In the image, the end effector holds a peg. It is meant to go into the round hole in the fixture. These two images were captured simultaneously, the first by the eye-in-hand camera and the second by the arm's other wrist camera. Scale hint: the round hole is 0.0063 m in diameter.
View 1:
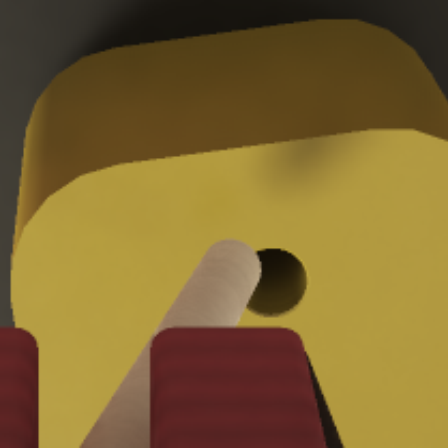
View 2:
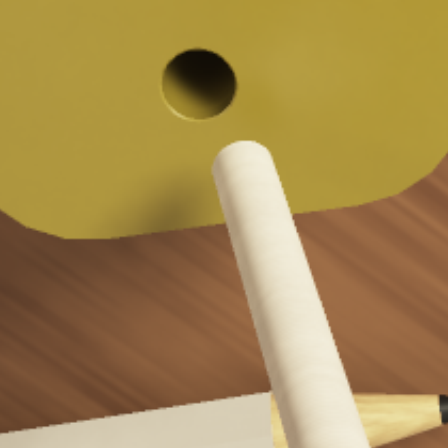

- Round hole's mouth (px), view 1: (272, 282)
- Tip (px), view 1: (231, 268)
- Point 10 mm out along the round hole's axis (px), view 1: (283, 333)
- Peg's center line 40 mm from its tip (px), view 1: (134, 436)
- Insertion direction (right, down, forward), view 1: [0.00, -0.19, 0.98]
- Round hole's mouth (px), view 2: (198, 85)
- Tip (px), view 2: (242, 167)
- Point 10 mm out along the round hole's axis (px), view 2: (185, 128)
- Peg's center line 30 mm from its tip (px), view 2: (312, 394)
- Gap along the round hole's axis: 7 mm
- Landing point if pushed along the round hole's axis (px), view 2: (249, 135)
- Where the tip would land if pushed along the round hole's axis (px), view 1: (225, 234)
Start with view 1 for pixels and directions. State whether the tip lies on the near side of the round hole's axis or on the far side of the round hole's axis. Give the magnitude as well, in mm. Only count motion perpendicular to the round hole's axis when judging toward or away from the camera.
Near side, 5 mm
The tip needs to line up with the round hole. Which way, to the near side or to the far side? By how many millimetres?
Far side, 5 mm
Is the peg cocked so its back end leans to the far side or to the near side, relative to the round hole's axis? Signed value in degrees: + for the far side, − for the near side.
-11
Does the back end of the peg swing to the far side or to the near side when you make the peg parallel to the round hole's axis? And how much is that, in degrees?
Far side, 11°
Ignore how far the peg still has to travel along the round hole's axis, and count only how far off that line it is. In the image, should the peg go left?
No
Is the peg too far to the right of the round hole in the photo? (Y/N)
N
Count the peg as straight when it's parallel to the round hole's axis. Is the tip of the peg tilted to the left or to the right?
The tip is tilted to the right.
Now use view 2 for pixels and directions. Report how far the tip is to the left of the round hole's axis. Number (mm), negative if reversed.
-5
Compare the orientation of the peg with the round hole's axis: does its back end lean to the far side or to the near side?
Far side
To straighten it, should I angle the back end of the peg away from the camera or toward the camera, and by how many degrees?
Toward the camera, 5 degrees
